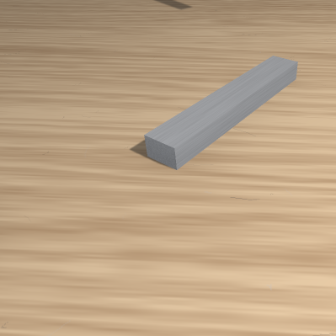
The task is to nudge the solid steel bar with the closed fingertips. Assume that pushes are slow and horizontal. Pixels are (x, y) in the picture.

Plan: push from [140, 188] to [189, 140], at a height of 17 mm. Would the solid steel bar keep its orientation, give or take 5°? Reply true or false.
true
